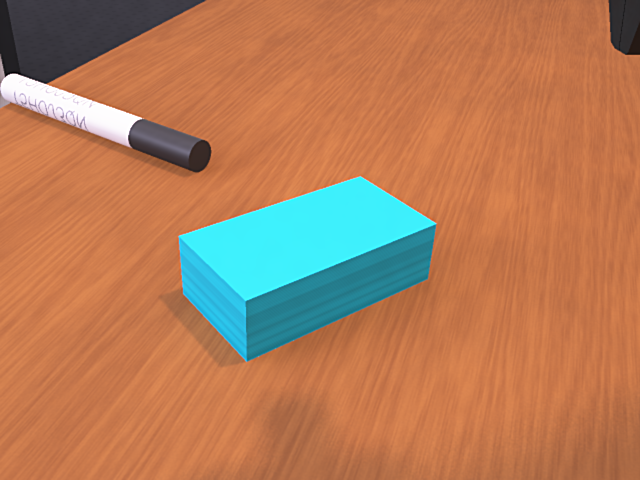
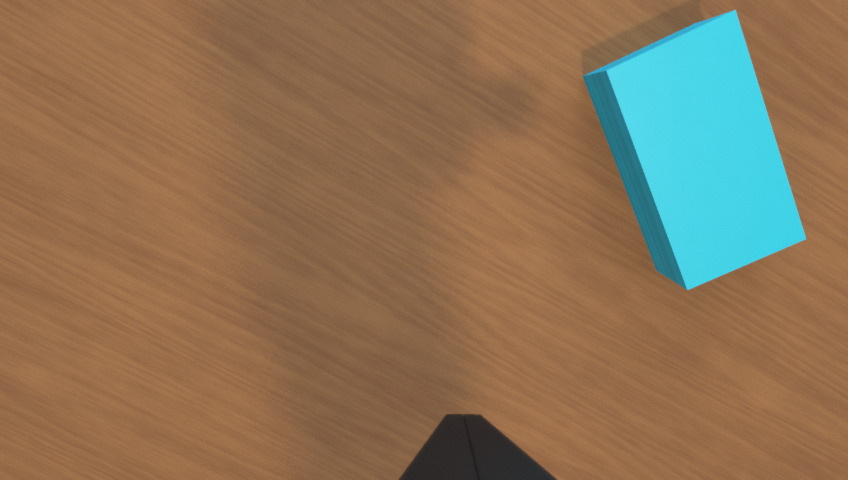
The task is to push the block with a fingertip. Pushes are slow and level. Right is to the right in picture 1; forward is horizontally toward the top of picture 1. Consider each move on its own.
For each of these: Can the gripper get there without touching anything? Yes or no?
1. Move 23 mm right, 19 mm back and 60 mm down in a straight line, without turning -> Yes
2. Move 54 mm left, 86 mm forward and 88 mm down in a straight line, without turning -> Yes
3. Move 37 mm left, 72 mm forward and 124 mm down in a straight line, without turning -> No
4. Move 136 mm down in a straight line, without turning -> No
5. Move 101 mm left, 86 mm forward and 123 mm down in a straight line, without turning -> No
